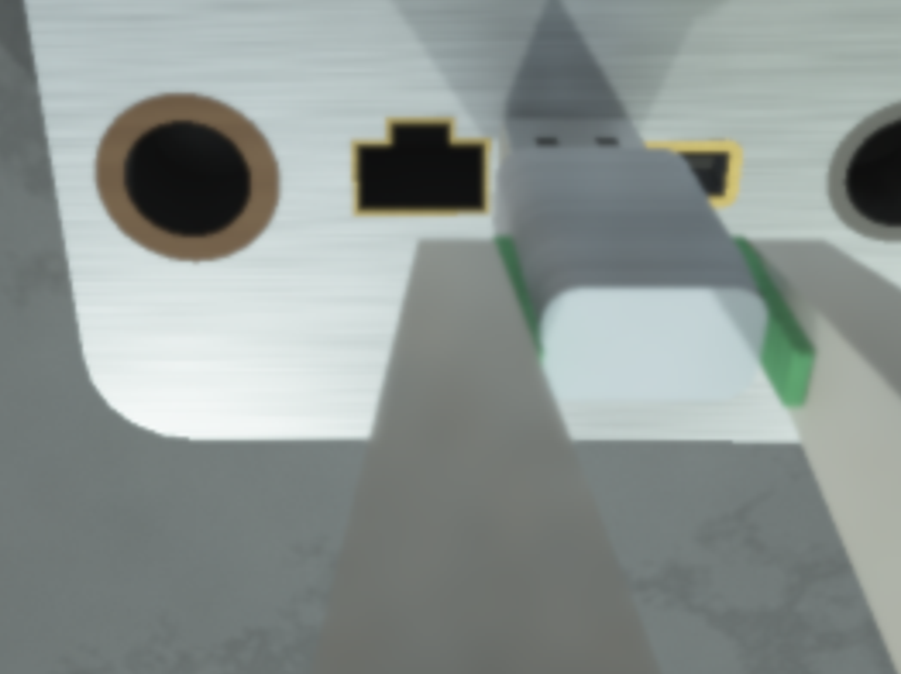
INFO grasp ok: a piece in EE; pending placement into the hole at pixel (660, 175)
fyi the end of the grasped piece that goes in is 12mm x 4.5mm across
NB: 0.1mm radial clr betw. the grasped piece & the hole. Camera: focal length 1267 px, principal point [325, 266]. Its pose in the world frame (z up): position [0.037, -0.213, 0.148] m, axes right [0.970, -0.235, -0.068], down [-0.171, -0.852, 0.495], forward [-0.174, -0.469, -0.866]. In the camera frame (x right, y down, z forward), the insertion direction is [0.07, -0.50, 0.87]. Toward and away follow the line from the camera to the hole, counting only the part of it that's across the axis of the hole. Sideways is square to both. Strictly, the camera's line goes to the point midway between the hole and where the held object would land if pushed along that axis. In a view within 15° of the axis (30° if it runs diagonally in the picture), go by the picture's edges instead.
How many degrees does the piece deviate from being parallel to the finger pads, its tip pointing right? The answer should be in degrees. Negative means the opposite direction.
0

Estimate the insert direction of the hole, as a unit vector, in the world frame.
[0.00, 0.00, -1.00]

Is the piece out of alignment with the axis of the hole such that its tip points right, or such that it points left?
left

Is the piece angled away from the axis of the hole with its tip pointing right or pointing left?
left

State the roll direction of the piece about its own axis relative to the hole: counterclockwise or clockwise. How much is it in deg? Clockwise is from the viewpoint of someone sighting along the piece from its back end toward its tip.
clockwise, 3°

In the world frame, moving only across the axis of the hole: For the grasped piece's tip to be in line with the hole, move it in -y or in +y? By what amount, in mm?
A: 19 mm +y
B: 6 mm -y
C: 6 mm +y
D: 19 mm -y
B

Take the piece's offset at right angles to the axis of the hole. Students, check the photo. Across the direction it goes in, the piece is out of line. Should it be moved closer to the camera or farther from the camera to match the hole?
Farther

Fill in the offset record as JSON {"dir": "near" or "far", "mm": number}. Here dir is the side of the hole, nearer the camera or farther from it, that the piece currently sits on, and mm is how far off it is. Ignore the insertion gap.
{"dir": "near", "mm": 7}

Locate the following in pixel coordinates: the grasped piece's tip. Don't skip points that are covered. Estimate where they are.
[564, 140]

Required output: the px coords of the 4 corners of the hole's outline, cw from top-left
[595, 152], [730, 151], [725, 197], [592, 198]

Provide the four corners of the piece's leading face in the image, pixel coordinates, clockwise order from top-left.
[500, 117], [632, 117], [626, 162], [497, 162]

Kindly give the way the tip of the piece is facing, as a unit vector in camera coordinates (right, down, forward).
[0.00, -0.48, 0.88]

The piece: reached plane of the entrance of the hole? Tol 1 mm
yes

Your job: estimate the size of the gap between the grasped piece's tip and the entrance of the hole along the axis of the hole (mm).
1 mm

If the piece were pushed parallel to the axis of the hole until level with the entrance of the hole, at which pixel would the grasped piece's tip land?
[563, 137]
